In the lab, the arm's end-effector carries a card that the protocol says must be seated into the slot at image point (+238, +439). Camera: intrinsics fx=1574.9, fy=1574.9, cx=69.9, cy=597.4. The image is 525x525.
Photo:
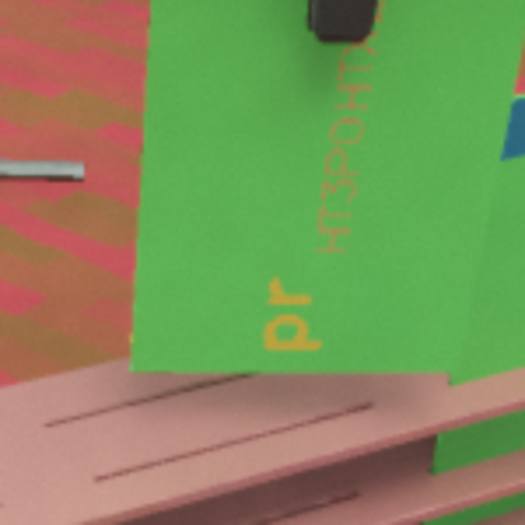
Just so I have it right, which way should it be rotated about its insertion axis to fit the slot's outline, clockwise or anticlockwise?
Anticlockwise
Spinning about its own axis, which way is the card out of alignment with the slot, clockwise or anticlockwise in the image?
It's out clockwise.
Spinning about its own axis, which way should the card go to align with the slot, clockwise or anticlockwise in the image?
It should go anticlockwise.
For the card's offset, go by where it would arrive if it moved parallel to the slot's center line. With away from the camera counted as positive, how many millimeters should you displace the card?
-4.7 mm
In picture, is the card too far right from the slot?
Yes
